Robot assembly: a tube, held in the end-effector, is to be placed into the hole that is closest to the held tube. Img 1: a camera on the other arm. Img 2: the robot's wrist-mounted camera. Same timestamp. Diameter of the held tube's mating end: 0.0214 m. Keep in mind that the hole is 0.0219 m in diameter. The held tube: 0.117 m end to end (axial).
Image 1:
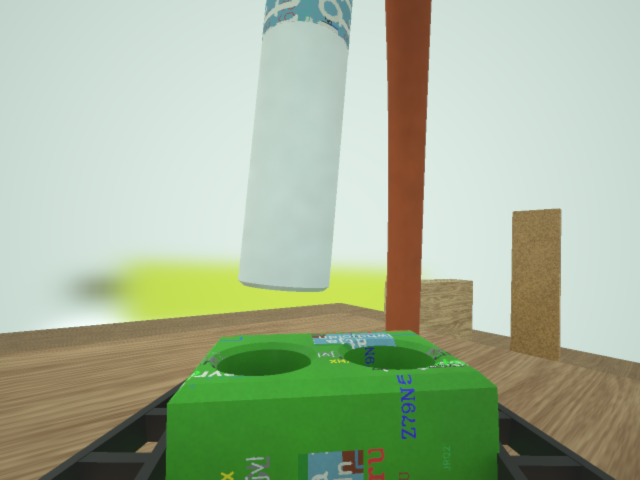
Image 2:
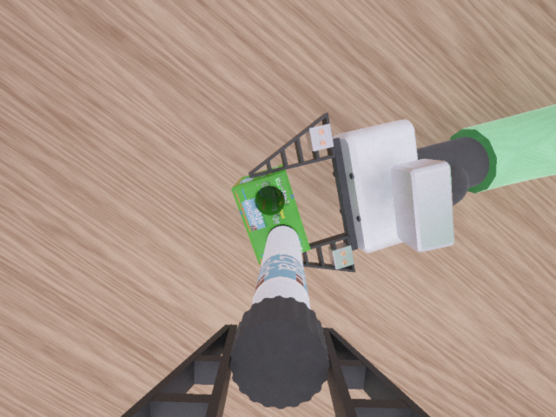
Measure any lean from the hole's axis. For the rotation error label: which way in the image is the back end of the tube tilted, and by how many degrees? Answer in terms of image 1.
Right, 5.1°
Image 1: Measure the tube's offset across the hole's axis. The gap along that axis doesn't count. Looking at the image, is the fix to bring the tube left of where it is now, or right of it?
The fix is to bring it left.
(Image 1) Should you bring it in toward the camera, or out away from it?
Out away from it
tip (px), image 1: [283, 286]
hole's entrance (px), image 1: [264, 356]
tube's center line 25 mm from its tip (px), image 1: [293, 183]
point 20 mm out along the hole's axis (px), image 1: [265, 271]
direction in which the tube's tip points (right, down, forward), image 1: [-0.08, 0.99, -0.07]
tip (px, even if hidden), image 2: [282, 241]
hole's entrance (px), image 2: [282, 238]
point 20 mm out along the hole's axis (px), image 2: [283, 249]
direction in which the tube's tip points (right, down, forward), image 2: [0.03, -0.17, 0.99]
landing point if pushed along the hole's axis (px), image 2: [282, 232]
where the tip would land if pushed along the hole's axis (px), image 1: [283, 357]
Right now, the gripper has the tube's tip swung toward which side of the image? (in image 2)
Right
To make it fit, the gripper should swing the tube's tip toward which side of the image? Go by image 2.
Left
